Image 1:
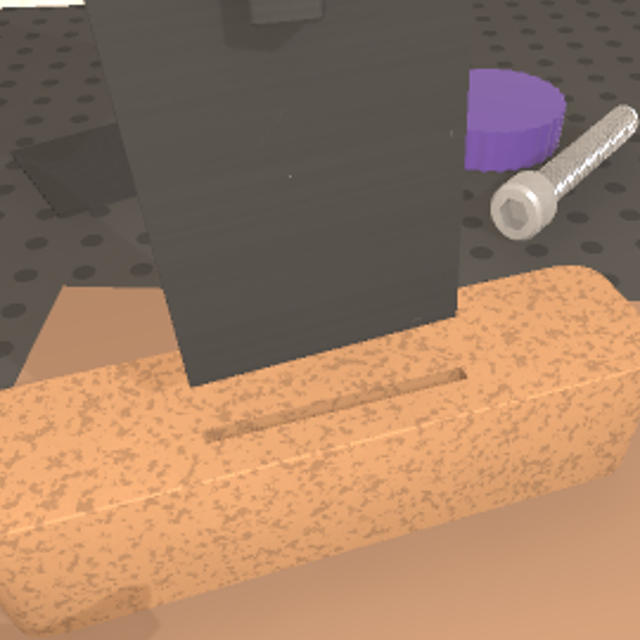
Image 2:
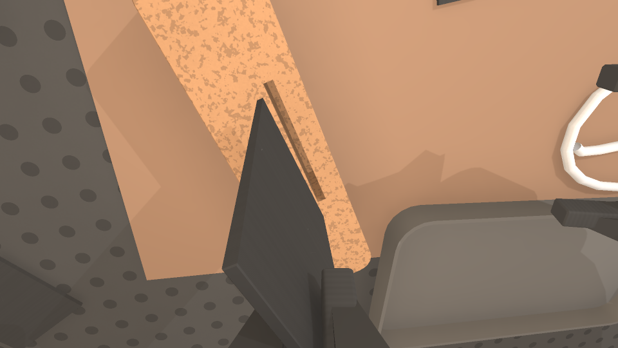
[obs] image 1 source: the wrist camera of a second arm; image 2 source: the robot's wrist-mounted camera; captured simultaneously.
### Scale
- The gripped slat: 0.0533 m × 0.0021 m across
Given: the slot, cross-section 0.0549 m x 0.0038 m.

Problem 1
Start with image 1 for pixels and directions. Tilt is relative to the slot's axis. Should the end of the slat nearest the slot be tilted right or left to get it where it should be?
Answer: left
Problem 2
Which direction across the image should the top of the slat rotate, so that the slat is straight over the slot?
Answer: Right
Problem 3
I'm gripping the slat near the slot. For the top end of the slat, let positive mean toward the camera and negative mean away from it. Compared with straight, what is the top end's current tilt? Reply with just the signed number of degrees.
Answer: -4.0
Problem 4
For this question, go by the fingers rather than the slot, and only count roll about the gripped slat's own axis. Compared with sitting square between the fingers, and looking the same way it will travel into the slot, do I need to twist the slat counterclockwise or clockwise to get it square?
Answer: clockwise
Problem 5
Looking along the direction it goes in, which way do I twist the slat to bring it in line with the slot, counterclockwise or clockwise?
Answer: Twist it 1.7° clockwise.
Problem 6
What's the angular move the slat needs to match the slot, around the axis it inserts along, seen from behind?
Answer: 1.7 degrees clockwise
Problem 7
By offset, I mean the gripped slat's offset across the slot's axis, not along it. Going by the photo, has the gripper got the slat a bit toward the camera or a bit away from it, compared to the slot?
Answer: A bit away from the camera, 2.9 mm.
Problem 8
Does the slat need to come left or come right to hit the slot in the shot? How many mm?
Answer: Right, 1.9 mm
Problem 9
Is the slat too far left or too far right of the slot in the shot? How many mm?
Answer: Left, 1.9 mm
